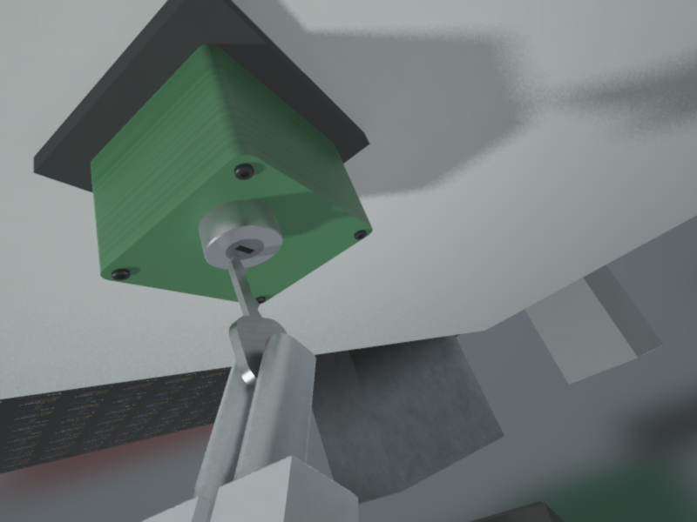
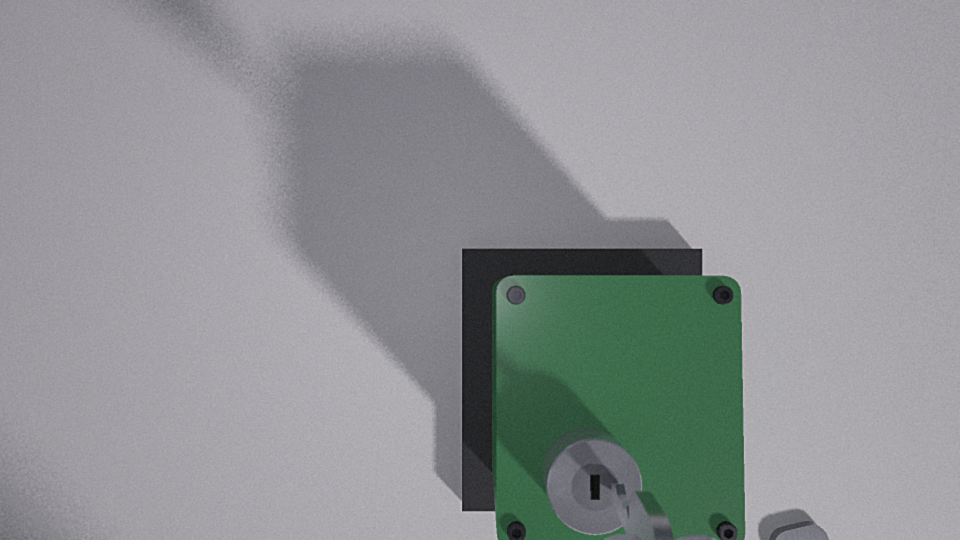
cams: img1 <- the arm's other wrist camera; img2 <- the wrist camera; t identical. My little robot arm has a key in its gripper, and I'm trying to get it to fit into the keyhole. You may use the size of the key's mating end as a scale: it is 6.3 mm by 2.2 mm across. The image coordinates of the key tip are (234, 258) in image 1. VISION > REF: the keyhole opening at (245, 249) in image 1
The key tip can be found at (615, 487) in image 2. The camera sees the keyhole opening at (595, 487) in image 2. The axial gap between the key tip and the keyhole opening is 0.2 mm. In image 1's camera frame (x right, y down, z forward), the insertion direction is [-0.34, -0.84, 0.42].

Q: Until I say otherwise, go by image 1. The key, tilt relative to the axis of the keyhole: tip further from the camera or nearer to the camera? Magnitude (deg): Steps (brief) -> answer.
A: Tip at (234, 258)
30 mm back along its center line: (262, 340)
If it were straight, that would be at (256, 344)
The difference has a component of 1.7 px nearer to the camera
At about 1.08 px/mm, that's 1.7 / 1.08 = 1.6 mm
Its tail end leans asin(1.6 / 30) = 3° that way, so its tip points further from the camera
=> 3 deg further
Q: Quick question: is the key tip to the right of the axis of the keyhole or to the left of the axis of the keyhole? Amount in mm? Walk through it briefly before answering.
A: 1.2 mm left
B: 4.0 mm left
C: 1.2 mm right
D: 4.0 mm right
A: Tip at (234, 258), keyhole at (245, 249)
Gap along the axis ≈ 0.2 mm
Pushed straight in, it lands at (233, 258)
Its miss has a component of 12.9 px to the left
Scale that way ≈ 3.22 px/mm
Offset = 12.9 / 3.22 = 4.0 mm
=> B
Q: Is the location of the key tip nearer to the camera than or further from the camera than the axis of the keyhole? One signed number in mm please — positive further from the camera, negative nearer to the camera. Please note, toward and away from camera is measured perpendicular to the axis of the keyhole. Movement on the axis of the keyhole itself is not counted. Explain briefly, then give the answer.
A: Image 1: tip at (234, 258), keyhole at (245, 249)
Image 2: tip at (615, 487), keyhole at (595, 487)
Let g be the gap along the axis, d the offset away from image 1's camera, and s the offset to the right in image 1
s ≈ -4.0 mm
In image 1 it looks 2.0 mm out along the axis: 0.86 g + 0.52 d + 0.01 s = 2.0
In image 2 it looks 4.6 mm across the axis (right is positive): 0.93 d - 0.36 s = 4.6
Solving: g = 0.3 mm, d = 3.4 mm
=> 3.4
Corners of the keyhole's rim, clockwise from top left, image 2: (590, 474), (599, 474), (600, 500), (590, 500)
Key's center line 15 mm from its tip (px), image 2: (628, 514)
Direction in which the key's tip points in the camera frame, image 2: [0.08, 0.03, 1.00]
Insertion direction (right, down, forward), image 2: [0.00, 0.03, 1.00]
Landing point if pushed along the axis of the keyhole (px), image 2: (615, 486)
